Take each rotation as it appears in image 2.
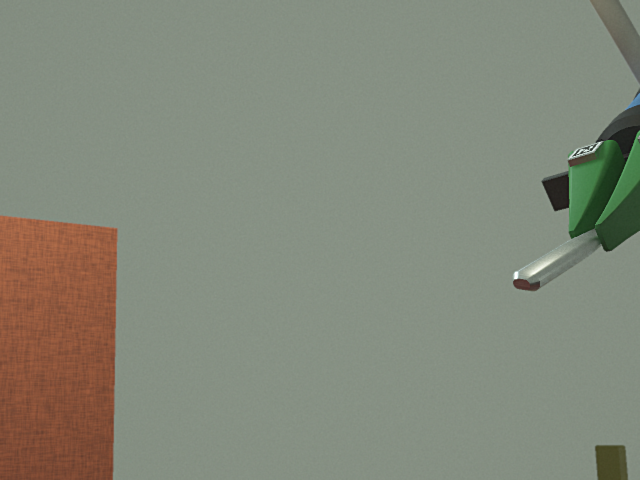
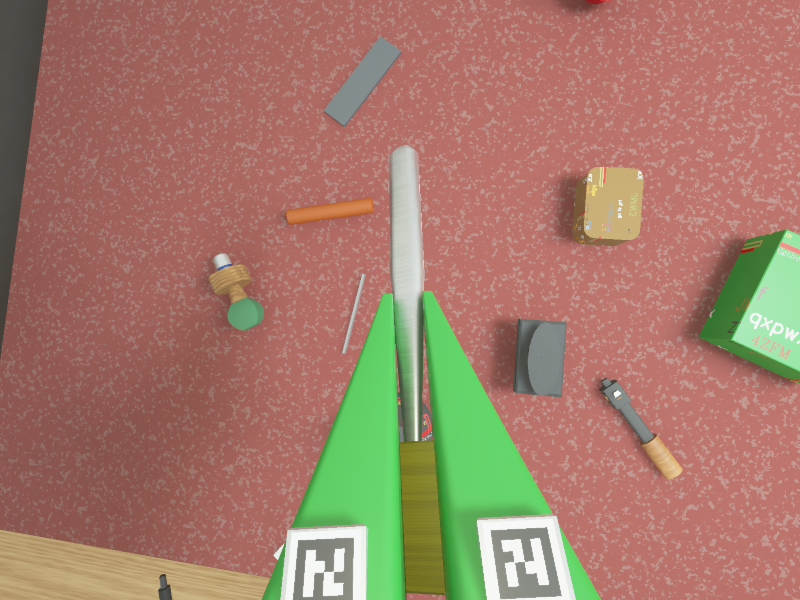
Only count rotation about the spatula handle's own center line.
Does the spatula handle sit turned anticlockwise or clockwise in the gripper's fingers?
anticlockwise
